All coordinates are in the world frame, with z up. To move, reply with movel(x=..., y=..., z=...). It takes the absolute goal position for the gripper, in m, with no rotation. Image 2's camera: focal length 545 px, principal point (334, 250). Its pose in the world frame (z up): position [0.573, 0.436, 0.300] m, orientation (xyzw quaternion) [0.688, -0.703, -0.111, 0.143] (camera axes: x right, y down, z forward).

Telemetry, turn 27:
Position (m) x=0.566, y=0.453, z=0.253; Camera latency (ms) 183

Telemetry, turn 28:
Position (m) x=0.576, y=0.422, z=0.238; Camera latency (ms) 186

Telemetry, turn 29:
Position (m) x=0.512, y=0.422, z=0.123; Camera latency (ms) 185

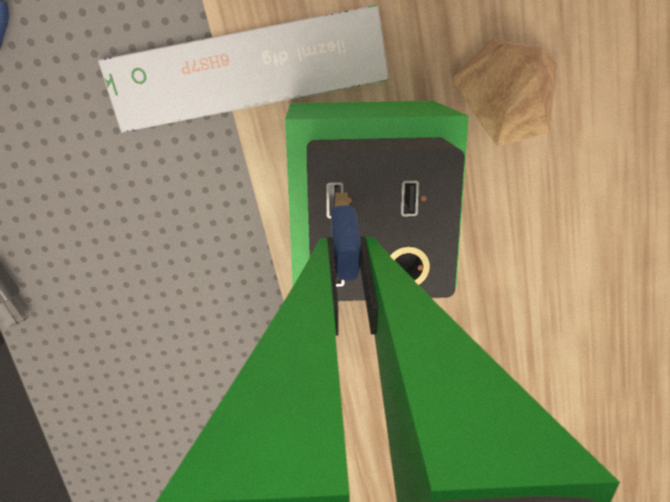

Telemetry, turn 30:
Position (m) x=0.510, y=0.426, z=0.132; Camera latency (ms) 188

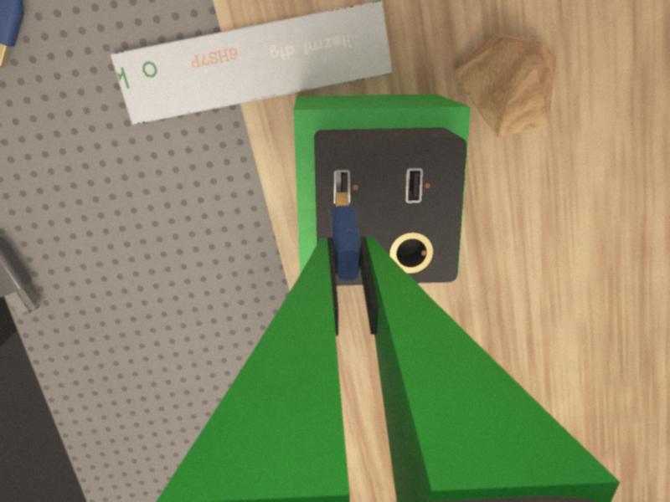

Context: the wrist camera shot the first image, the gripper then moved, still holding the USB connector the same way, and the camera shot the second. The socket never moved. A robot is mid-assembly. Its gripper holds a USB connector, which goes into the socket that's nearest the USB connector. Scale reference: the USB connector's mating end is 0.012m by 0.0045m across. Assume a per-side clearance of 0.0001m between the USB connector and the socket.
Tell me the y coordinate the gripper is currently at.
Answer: 0.426
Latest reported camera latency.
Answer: 188 ms
